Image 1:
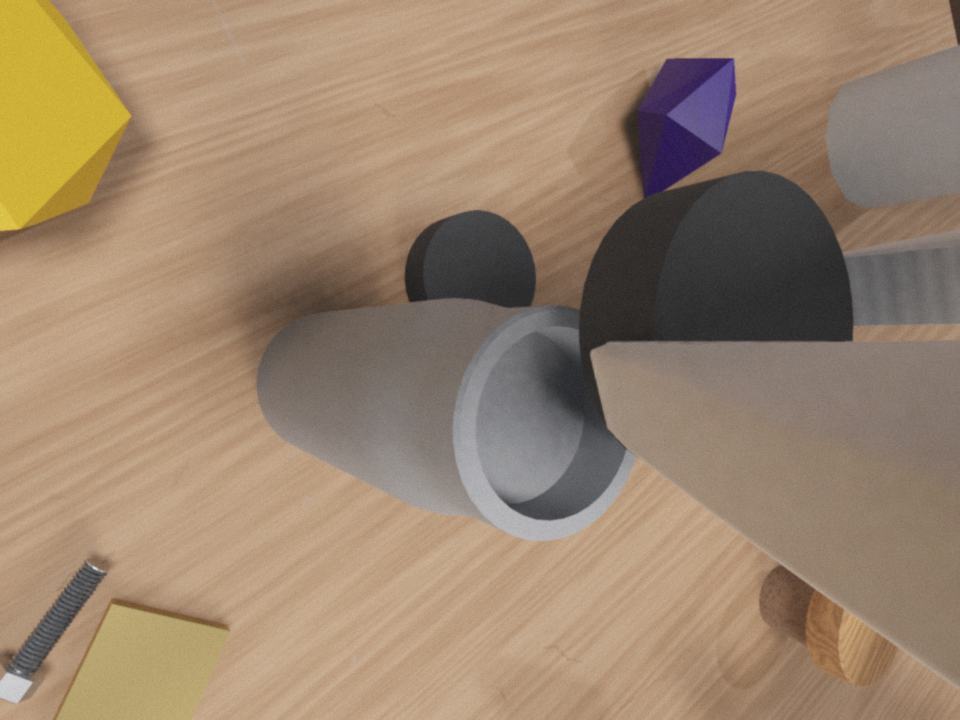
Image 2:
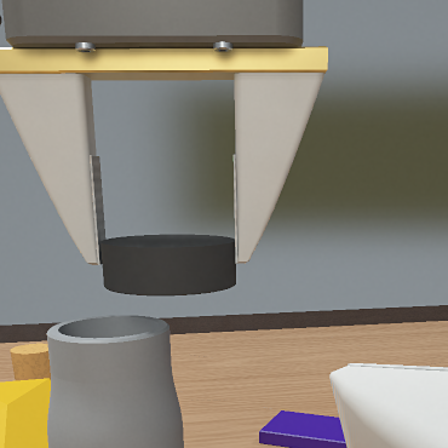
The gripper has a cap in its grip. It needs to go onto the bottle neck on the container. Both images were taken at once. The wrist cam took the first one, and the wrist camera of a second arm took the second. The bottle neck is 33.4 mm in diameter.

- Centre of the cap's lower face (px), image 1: (684, 330)
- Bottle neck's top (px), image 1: (559, 423)
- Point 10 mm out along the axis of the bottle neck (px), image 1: (607, 432)
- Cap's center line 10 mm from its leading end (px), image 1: (747, 329)
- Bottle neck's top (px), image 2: (109, 326)
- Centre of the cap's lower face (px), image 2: (171, 284)
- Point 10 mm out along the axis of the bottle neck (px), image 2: (106, 291)
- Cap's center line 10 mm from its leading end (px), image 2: (169, 249)
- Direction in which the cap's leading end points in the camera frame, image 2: [0.00, 0.96, 0.28]
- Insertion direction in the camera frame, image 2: [0.00, 0.96, 0.27]
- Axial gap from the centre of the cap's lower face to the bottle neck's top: 10 mm
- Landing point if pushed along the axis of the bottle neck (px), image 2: (172, 319)
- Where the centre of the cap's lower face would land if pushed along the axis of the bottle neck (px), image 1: (630, 330)

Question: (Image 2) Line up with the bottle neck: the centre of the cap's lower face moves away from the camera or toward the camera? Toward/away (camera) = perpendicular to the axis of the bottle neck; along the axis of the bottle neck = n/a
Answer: Toward

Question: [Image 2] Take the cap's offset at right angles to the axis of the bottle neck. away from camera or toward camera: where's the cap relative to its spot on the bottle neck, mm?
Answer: away from camera, 6 mm

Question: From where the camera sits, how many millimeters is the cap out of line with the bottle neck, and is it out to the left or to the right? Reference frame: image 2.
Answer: 18 mm, to the right
